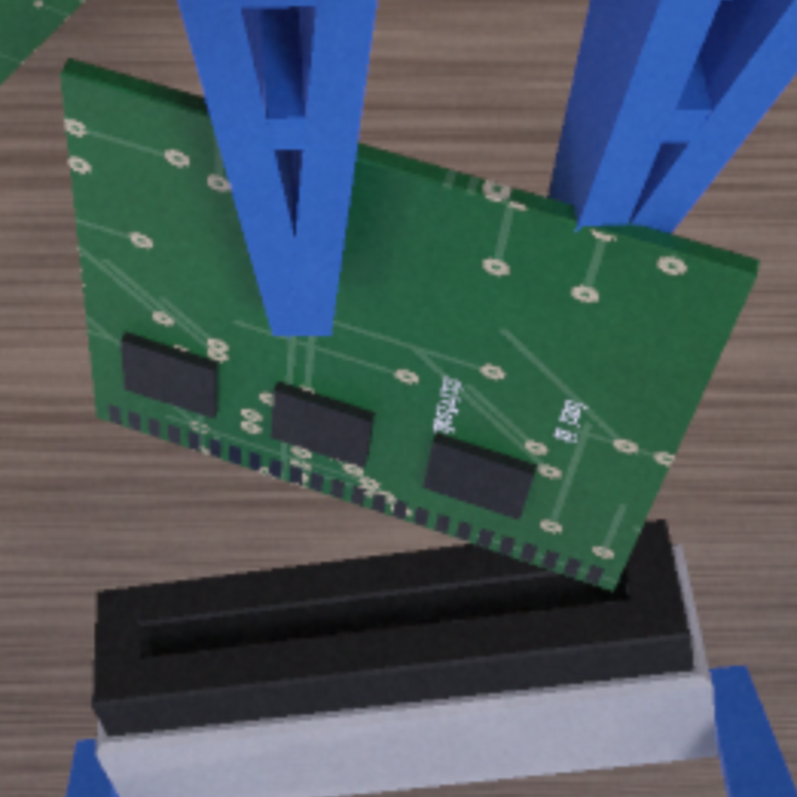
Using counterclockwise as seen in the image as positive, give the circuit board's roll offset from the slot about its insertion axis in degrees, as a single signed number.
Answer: -22
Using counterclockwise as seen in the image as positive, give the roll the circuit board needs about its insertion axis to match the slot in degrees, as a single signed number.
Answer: 22
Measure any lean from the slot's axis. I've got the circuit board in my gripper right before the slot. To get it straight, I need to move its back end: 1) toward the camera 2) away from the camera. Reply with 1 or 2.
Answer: 2
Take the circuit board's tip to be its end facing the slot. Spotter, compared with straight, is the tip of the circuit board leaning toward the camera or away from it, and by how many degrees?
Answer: Away from the camera, 12°
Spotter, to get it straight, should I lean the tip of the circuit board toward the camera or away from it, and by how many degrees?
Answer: Toward the camera, 12°
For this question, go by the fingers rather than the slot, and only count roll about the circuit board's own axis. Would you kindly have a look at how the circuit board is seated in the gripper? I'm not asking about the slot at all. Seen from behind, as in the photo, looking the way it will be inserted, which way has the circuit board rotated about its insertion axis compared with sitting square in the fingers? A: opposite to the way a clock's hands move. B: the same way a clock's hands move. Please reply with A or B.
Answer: B
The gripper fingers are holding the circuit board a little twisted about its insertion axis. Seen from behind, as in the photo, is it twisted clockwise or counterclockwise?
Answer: Clockwise
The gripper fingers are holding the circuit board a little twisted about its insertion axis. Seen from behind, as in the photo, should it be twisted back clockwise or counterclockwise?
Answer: Counterclockwise
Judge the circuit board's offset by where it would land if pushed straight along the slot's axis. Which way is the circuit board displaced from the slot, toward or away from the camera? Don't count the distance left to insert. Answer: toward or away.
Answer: toward
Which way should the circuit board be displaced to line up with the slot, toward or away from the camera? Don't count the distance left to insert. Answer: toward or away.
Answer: away
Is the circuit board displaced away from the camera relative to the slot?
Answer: No
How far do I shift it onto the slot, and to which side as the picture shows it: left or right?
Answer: 0.7 mm to the left
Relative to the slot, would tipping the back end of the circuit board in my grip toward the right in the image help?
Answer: No
